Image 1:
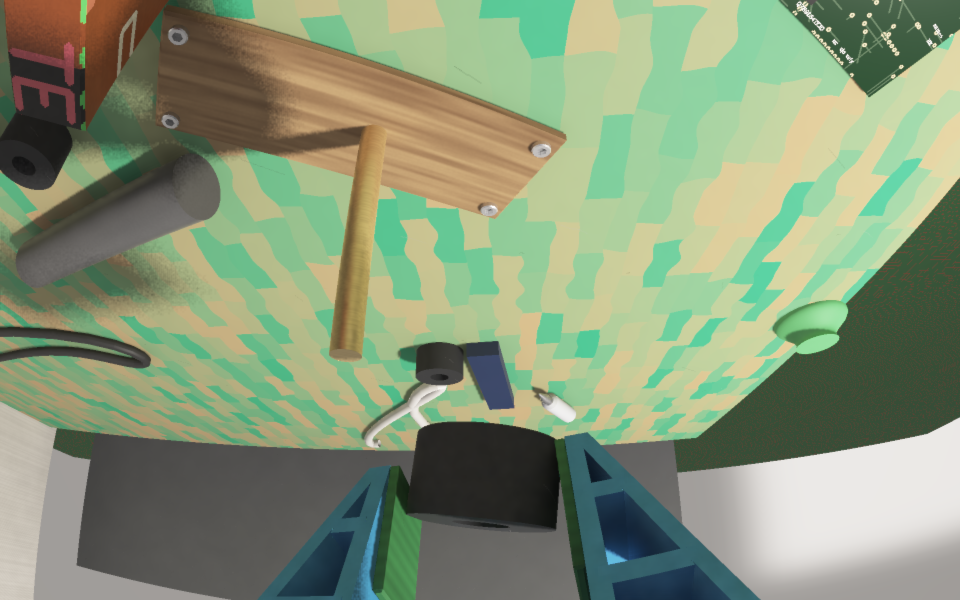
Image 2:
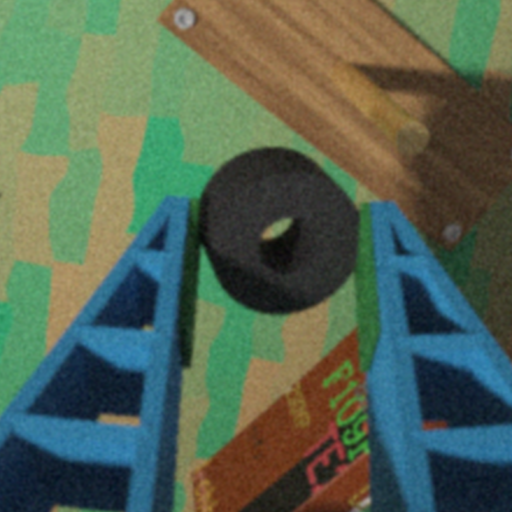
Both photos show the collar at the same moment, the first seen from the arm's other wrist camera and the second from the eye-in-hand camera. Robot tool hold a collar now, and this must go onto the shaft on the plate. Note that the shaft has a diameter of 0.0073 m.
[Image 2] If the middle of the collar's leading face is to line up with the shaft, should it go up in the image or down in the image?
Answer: up
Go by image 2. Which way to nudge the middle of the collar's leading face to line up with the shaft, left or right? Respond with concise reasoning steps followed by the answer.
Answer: Leading end at (266, 213), shaft at (412, 138)
Gap along the axis ≈ 22.0 mm
Pushed straight on, it lands at (253, 175)
Its miss has a component of 158.3 px left
Scale that way ≈ 4.83 px/mm
Offset = 158.3 / 4.83 = 32.8 mm
Answer: right
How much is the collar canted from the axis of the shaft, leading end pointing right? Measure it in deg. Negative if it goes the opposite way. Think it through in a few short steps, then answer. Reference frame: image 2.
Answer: Leading end at (266, 213)
10 mm back along its center line: (281, 235)
If it were straight, that would be at (274, 234)
The difference has a component of 7.1 px right
At about 6.02 px/mm, that's 7.1 / 6.02 = 1.2 mm
Its back end leans asin(1.2 / 10) = 7° that way, so its leading end points left
Answer: -7
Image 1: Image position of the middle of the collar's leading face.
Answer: (489, 440)
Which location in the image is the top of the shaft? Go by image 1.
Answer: (345, 355)
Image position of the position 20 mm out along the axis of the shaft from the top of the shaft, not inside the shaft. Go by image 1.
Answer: (337, 445)
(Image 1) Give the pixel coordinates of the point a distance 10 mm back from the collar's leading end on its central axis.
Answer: (483, 496)
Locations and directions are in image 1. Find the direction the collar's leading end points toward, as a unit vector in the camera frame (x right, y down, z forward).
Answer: [0.11, -0.88, 0.46]
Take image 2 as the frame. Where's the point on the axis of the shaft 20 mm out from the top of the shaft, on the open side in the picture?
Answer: (442, 167)
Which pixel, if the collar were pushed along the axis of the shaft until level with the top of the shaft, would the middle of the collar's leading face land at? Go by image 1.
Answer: (487, 328)
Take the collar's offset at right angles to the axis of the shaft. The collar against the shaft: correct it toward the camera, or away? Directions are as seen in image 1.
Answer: away
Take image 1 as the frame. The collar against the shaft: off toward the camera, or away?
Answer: toward the camera
